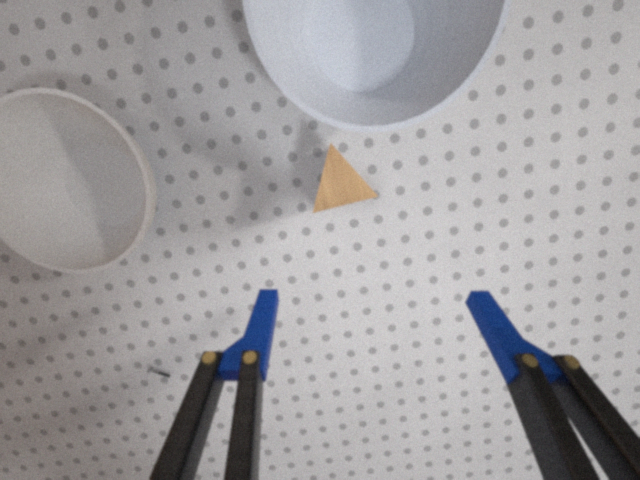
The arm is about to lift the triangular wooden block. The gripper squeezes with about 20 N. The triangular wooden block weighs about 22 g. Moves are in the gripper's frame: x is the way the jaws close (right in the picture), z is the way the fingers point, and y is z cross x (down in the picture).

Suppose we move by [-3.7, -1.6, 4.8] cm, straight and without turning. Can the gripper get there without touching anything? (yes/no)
yes
